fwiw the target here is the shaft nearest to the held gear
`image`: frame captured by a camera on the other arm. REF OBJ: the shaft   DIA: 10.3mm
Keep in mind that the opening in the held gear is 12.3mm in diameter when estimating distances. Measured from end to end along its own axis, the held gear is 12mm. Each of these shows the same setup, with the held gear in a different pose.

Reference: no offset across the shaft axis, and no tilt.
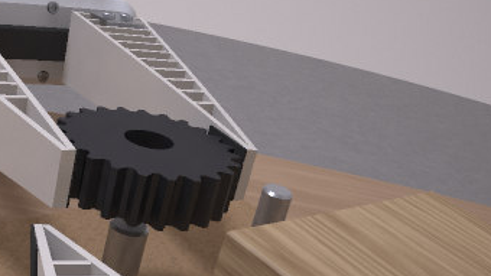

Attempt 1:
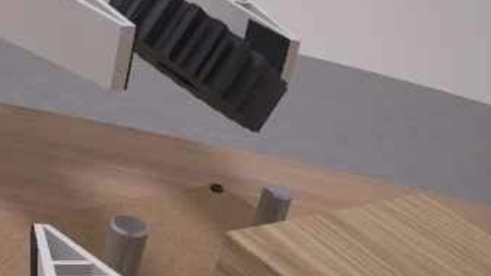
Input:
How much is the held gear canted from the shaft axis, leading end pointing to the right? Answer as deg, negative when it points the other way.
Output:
-23
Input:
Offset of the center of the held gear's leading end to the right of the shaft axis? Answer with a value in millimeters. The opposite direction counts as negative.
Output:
3.5
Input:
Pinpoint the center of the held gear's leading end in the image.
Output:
(177, 75)
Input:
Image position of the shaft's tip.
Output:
(130, 223)

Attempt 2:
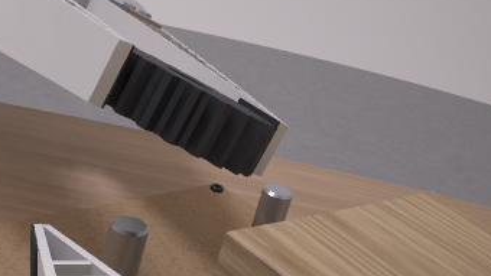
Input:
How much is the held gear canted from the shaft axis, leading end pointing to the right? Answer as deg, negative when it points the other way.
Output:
-16
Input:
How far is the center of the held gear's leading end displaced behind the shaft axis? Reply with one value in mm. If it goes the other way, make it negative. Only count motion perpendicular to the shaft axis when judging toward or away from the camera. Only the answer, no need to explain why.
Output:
-4.7
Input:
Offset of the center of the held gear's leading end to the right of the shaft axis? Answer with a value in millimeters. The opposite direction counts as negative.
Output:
3.0
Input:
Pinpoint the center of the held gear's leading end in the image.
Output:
(165, 125)
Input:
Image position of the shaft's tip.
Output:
(130, 223)

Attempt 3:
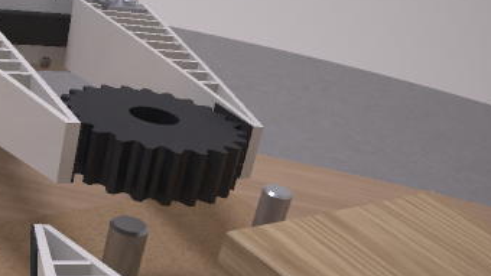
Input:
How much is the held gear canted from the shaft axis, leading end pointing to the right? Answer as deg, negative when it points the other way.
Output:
0
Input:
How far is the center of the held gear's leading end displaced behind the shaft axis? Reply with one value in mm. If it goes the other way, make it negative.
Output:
0.0
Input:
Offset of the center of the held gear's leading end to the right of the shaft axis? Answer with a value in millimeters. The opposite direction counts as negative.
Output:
0.0
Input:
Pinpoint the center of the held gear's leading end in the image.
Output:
(144, 162)
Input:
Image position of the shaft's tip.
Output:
(130, 223)

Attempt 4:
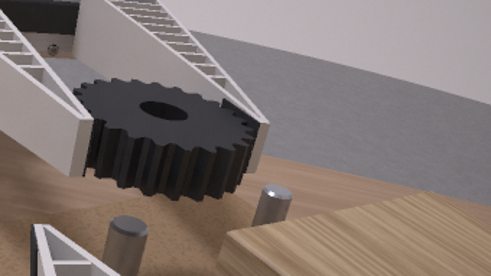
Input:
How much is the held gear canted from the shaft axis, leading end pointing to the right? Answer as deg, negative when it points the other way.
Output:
-1
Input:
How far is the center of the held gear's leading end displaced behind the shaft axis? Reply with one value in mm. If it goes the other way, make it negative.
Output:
4.2
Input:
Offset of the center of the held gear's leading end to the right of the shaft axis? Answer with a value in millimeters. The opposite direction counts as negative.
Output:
1.9
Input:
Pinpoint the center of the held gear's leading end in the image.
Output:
(153, 156)
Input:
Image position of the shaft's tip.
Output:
(130, 223)

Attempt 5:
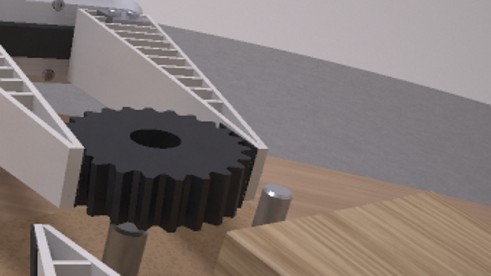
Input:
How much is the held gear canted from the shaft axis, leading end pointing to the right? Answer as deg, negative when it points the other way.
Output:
5
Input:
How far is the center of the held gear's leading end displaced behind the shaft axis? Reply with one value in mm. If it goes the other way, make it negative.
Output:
-3.2
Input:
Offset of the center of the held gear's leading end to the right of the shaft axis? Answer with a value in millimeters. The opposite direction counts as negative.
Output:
2.6
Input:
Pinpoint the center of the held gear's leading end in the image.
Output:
(149, 185)
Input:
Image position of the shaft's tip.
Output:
(130, 223)

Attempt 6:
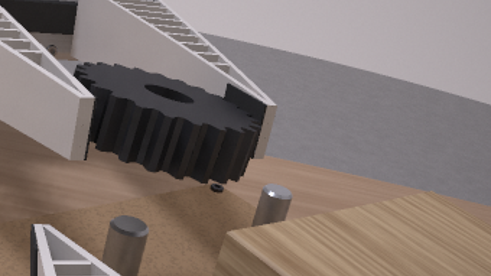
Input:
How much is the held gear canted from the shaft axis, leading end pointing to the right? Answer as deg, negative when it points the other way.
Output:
-6
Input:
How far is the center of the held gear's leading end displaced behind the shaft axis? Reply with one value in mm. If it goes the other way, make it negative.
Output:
-1.0
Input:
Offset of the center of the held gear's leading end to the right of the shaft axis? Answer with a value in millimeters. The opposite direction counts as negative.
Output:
1.3
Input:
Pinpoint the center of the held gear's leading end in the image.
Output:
(154, 141)
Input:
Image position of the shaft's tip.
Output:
(130, 223)

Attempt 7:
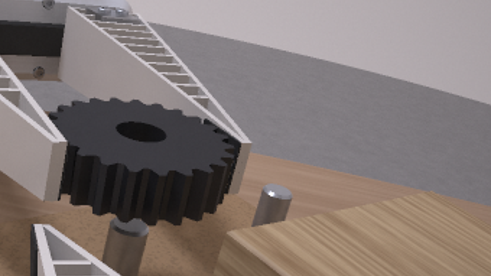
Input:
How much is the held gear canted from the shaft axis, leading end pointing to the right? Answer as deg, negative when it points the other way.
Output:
2
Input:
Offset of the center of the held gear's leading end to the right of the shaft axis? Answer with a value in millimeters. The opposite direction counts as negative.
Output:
-1.9
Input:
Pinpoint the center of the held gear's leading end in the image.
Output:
(132, 177)
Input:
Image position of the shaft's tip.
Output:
(130, 223)
